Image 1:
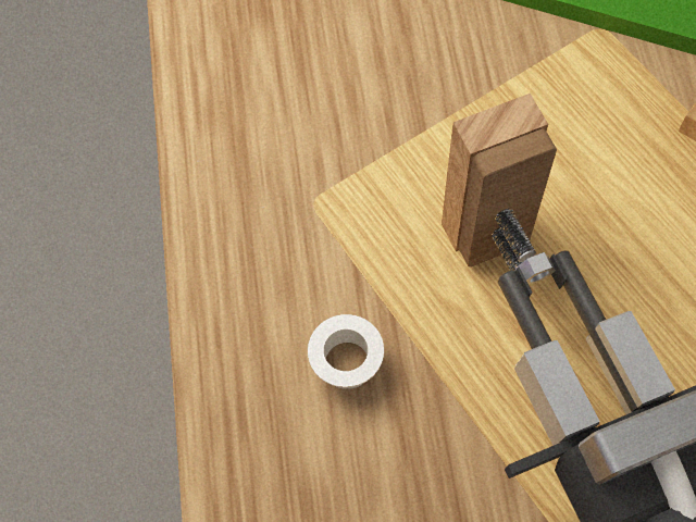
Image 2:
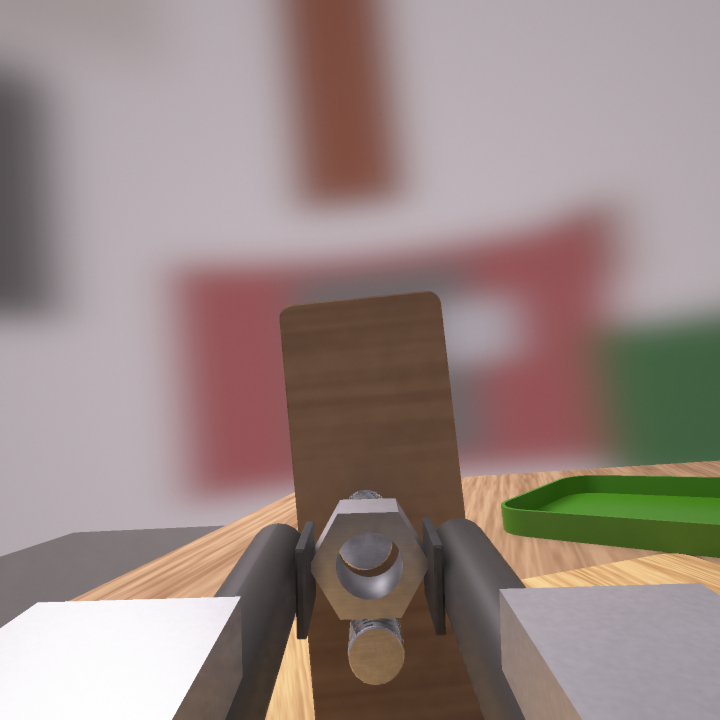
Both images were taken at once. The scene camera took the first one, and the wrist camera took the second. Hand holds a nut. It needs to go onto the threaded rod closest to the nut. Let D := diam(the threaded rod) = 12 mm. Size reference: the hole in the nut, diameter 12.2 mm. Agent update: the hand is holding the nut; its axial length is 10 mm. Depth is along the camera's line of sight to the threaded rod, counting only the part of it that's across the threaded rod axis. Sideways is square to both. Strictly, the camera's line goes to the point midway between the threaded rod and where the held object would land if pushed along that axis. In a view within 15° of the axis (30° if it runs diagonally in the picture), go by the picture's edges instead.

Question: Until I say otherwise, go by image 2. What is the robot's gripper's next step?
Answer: Swing the nut's rear end 4° toward the top of the picture, pivoting on its leading end. Shift the nut 1 mm to the left. Then guide it straight on.
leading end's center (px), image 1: (531, 261)
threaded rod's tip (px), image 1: (527, 256)
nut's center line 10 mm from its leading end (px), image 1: (539, 276)
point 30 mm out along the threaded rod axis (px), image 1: (551, 300)
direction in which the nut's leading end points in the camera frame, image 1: [-0.38, -0.86, 0.34]
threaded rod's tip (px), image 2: (365, 542)
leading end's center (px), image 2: (369, 546)
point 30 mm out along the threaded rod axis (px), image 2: (364, 594)
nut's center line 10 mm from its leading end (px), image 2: (369, 565)
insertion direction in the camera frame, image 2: [0.00, 0.08, 1.00]
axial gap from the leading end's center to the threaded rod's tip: 4 mm
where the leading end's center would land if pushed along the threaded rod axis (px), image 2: (369, 541)
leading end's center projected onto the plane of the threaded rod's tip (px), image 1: (528, 256)
